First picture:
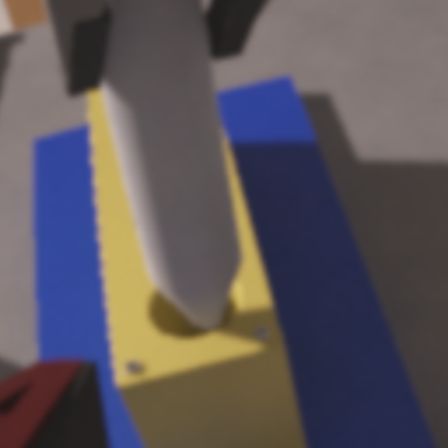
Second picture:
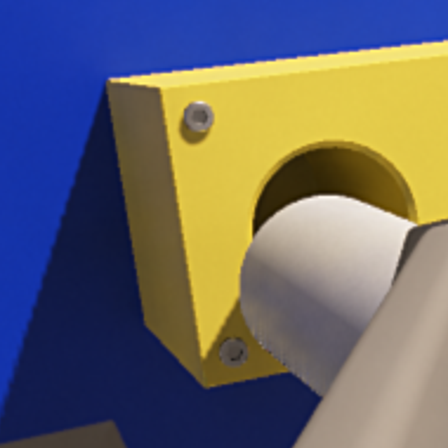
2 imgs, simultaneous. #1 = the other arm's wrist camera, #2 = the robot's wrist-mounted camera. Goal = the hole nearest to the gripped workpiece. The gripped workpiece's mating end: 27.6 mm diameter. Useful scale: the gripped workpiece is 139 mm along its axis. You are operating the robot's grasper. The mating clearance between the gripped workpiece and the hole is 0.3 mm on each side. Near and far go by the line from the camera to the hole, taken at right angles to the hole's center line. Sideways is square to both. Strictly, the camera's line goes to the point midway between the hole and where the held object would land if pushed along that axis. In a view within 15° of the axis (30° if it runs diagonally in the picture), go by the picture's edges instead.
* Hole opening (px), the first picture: x=193, y=301
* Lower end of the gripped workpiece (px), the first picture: x=208, y=321
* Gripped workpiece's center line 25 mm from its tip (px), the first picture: x=195, y=261
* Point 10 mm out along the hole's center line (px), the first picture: x=187, y=279
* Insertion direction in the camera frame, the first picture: [0.06, 0.63, 0.78]
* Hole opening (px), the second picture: x=334, y=228
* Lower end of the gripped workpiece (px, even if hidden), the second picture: x=282, y=257
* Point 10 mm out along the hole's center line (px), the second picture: x=351, y=235
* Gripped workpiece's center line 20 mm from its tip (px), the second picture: x=317, y=278
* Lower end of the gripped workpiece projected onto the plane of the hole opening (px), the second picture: x=281, y=256
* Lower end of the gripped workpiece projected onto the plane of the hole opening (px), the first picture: x=208, y=321

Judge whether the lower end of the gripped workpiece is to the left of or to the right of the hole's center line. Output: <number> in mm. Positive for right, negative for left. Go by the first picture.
2.7

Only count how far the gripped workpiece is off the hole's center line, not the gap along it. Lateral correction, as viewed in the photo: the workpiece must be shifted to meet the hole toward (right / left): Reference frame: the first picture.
Left

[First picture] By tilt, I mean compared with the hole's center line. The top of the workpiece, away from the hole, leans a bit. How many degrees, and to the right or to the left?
2° to the right

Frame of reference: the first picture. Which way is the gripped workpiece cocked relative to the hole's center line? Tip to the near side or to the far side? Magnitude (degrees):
1° to the near side

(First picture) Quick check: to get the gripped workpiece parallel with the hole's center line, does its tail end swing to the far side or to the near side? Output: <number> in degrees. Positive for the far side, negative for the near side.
-1

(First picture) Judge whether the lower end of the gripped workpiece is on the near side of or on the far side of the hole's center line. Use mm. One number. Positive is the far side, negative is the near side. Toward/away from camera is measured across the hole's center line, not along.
-10.0

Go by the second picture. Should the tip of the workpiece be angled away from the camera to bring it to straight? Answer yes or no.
yes
